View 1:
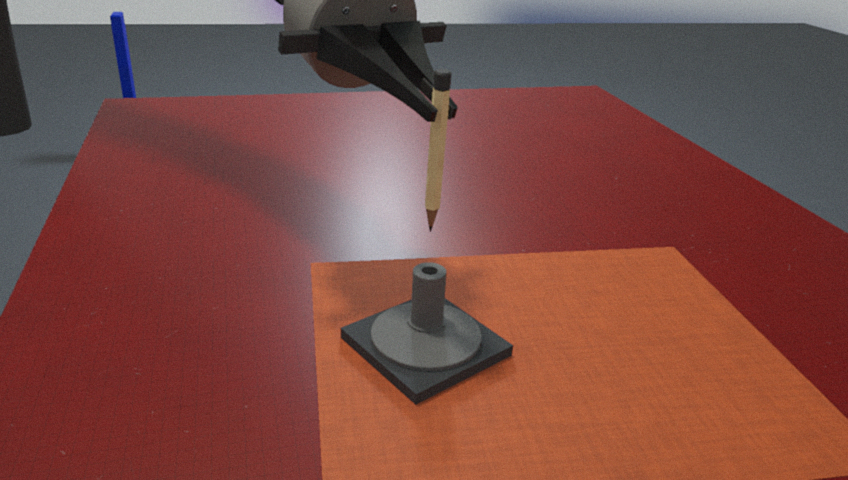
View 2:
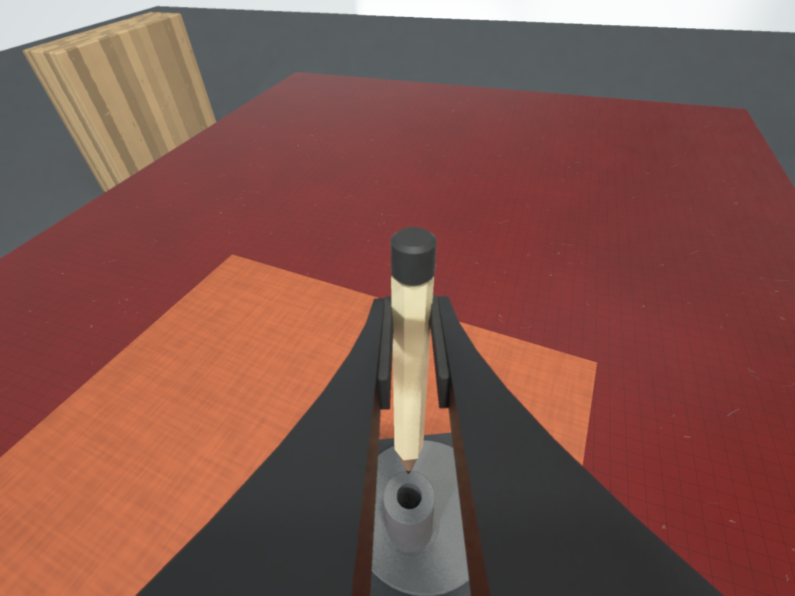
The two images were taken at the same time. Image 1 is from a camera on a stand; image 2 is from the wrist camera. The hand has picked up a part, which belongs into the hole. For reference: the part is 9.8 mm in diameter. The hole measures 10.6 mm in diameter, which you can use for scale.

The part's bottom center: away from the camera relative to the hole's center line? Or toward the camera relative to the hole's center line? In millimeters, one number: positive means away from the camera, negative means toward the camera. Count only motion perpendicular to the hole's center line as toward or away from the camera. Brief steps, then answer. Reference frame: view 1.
View 1: bottom at (430, 231), hole at (429, 270)
View 2: bottom at (408, 472), hole at (409, 496)
Let g be the gap along the axis, d the offset away from view 1's camera, and s the offset to the right in view 1
s ≈ -1.1 mm
In view 1 it looks 24.4 mm out along the axis: 0.86 g + 0.51 d = 24.4
In view 2 it looks 7.7 mm out along the axis: 0.35 g - 0.75 d + 0.56 s = 7.7
Solving: g = 27.4 mm, d = 1.7 mm
=> 1.7

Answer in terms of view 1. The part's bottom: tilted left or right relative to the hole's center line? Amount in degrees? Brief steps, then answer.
Bottom at (430, 231)
50 mm back along its center line: (436, 158)
If it were straight, that would be at (434, 156)
The difference has a component of 1.4 px right
At about 1.7 px/mm, that's 1.4 / 1.7 = 0.8 mm
Its upper end leans asin(0.8 / 50) = 1° that way, so its bottom points left
=> left, 1°

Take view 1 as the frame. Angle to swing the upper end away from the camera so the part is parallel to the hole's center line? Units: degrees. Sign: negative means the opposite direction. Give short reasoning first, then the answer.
Bottom at (430, 231)
50 mm back along its center line: (436, 158)
If it were straight, that would be at (434, 156)
The difference has a component of 1.9 px toward the camera
At about 0.62 px/mm, that's 1.9 / 0.62 = 3.1 mm
Its upper end leans asin(3.1 / 50) = 4° that way, so its bottom points away from the camera
=> 4
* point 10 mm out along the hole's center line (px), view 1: (430, 256)
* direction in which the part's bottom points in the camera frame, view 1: [-0.06, 0.85, 0.53]
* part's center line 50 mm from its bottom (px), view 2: (410, 389)
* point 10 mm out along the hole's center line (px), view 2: (408, 486)
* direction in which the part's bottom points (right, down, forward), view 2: [0.01, 0.76, 0.65]
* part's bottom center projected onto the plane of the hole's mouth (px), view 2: (409, 501)
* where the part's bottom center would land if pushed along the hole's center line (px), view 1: (428, 269)
